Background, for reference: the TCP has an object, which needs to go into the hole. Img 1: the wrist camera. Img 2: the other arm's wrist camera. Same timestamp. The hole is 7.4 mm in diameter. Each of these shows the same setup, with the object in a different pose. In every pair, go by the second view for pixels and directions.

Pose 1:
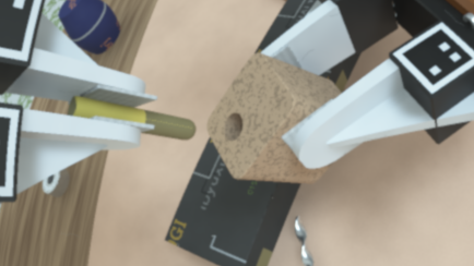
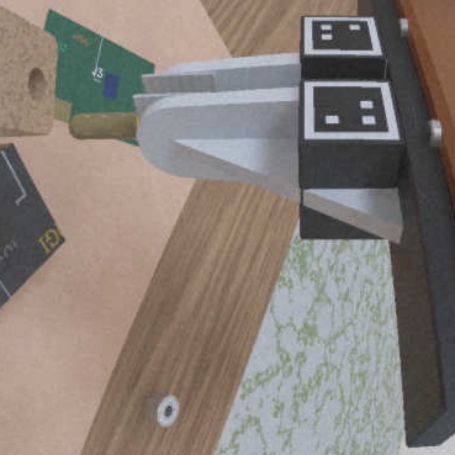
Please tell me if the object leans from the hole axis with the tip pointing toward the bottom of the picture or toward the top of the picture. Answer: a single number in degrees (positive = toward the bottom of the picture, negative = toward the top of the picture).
-0.2
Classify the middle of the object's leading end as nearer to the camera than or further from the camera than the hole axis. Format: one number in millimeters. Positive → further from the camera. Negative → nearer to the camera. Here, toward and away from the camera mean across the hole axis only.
8
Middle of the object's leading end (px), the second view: [70, 127]
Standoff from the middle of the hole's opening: 4 mm

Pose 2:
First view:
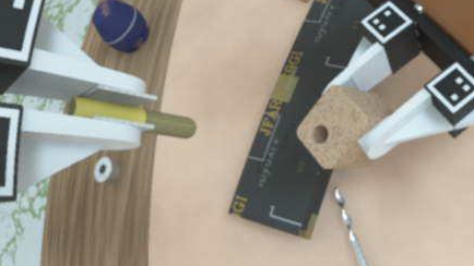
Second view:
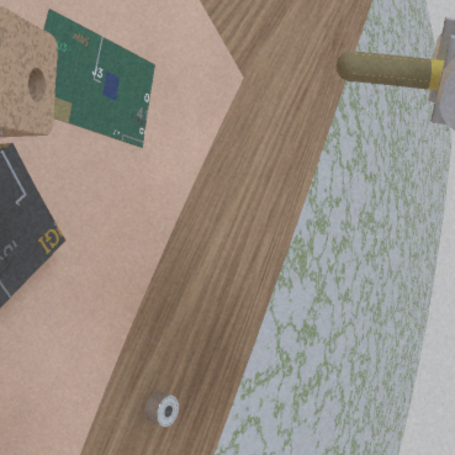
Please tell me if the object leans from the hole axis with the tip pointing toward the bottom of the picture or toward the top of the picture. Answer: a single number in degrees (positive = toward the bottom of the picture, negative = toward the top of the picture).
-4.3
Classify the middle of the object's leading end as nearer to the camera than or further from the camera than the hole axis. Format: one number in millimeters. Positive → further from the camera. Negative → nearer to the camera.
-1
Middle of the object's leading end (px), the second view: [336, 64]
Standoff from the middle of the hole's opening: 62 mm

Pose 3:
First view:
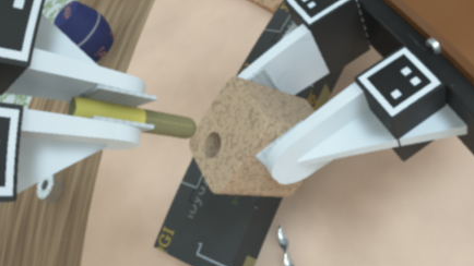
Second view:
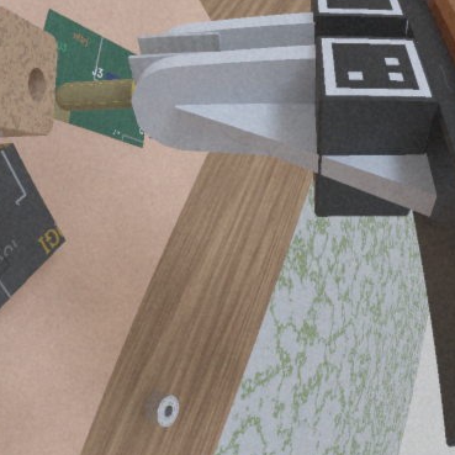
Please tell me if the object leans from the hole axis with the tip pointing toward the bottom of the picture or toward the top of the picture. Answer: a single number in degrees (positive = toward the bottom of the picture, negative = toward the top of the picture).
0.0
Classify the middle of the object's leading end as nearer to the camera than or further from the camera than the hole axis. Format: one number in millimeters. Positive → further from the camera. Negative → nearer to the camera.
-2
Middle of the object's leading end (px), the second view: [57, 97]
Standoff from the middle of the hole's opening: 6 mm
